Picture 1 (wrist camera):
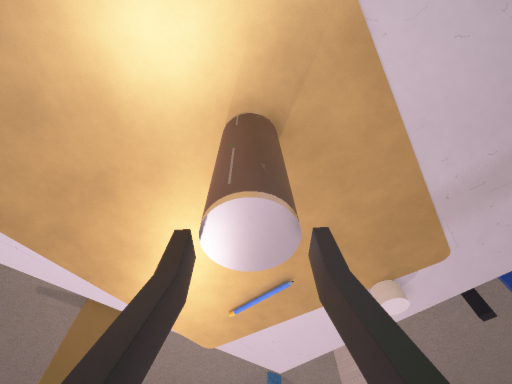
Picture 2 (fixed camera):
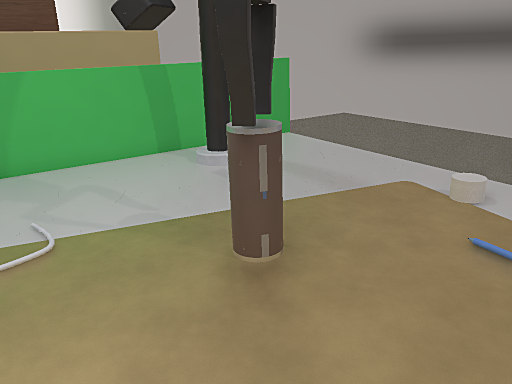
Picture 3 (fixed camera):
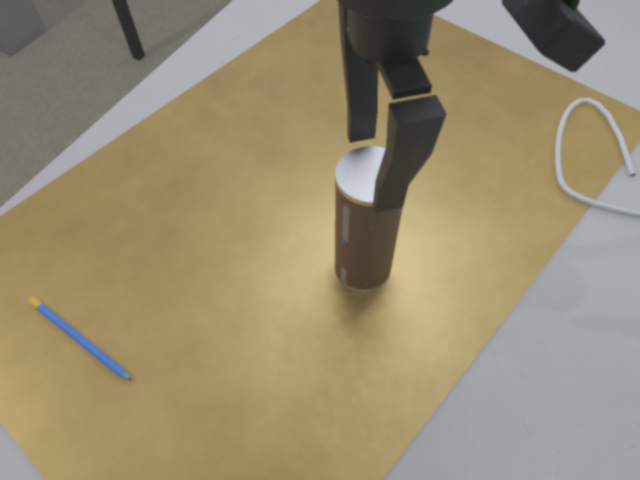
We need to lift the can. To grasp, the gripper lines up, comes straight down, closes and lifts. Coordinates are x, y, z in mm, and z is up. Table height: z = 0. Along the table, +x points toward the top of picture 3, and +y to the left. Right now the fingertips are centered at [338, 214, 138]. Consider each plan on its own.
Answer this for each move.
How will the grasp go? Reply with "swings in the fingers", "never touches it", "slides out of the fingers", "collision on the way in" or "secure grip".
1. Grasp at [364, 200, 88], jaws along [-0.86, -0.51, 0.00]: collision on the way in
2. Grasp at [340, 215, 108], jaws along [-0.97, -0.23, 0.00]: secure grip
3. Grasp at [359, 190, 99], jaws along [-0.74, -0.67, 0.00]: slides out of the fingers
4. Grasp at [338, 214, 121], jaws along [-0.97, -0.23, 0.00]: secure grip
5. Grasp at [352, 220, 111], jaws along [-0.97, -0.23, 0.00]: collision on the way in
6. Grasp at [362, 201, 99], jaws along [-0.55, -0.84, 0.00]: slides out of the fingers
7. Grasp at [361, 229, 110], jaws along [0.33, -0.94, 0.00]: slides out of the fingers
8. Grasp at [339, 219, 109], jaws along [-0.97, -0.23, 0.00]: secure grip
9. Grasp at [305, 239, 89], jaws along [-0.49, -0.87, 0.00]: never touches it
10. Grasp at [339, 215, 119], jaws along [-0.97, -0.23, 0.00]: secure grip
